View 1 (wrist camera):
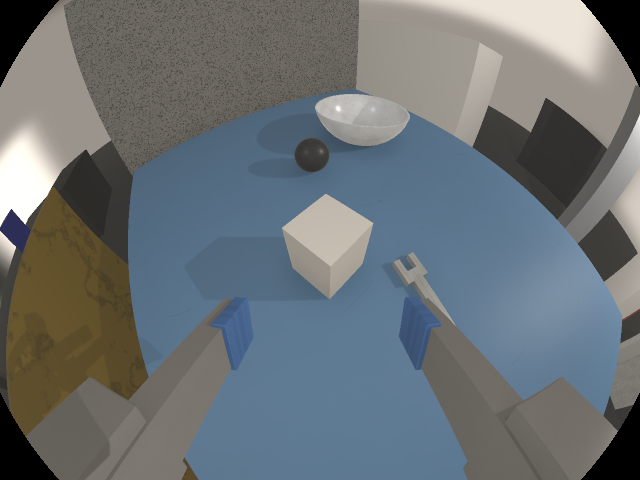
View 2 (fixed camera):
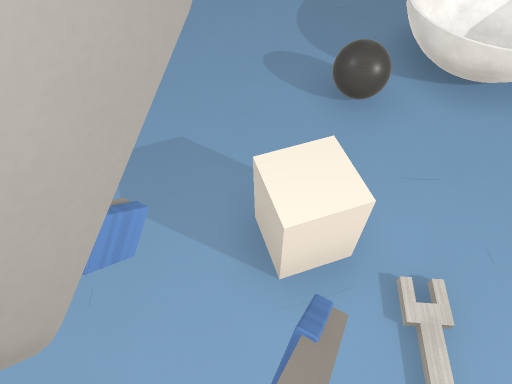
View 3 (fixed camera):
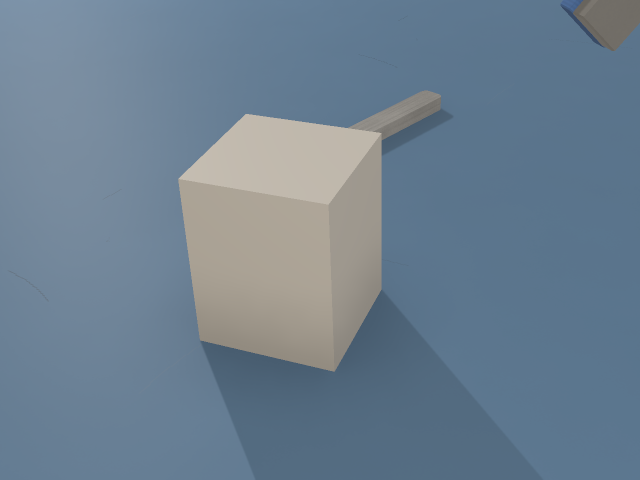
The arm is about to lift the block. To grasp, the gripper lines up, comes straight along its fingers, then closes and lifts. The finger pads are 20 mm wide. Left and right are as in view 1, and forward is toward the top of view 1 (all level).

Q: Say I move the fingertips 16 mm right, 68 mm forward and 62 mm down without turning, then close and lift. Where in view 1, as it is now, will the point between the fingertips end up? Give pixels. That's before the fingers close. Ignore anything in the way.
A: [343, 260]

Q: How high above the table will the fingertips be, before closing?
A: 61 mm

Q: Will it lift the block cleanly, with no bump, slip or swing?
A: No

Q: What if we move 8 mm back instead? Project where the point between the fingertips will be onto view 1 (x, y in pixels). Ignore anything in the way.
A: [326, 338]

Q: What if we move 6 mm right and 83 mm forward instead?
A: [333, 195]

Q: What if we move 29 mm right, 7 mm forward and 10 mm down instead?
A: [380, 311]
